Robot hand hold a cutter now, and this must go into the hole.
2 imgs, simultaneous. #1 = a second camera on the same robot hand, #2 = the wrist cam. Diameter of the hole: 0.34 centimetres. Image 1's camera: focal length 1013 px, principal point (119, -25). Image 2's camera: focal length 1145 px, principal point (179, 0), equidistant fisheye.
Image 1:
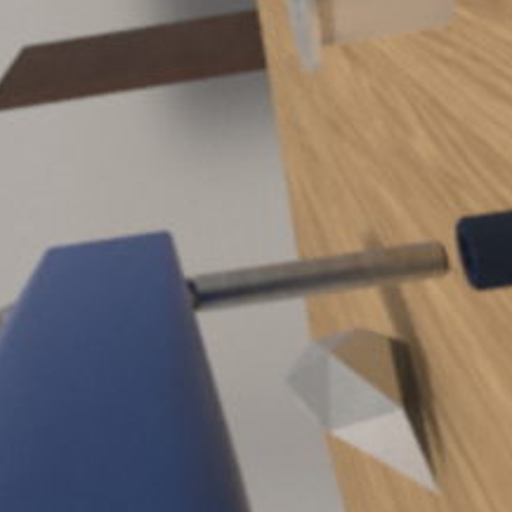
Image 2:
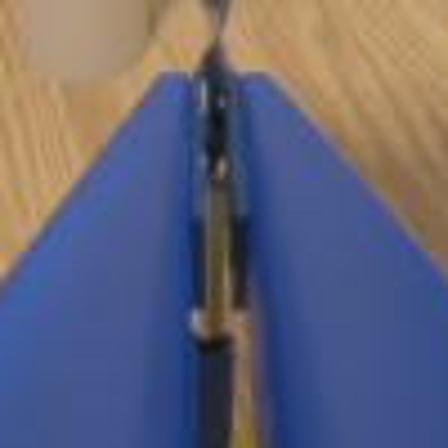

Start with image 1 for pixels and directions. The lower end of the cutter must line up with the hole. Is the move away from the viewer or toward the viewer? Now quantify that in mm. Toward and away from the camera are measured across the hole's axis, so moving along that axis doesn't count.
0.0 mm
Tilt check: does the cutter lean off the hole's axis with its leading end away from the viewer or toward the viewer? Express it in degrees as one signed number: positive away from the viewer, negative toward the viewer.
0
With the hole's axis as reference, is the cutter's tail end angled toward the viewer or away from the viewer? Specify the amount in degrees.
0 degrees
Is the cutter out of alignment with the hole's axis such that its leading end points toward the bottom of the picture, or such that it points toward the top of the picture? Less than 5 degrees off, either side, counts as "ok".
ok
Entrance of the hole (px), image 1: (465, 254)
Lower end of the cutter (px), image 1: (444, 257)
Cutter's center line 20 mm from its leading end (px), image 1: (217, 290)
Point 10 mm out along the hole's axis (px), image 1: (350, 271)
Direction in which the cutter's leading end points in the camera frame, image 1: [0.98, -0.16, -0.06]
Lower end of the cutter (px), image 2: (209, 331)
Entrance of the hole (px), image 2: (209, 342)
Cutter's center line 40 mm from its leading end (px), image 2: (215, 34)
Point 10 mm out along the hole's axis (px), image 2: (210, 279)
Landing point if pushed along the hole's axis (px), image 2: (209, 342)
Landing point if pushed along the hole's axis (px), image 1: (465, 254)
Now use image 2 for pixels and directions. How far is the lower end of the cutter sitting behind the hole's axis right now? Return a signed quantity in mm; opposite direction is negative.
0.0
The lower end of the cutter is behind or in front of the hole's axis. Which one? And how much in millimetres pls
0.0 mm
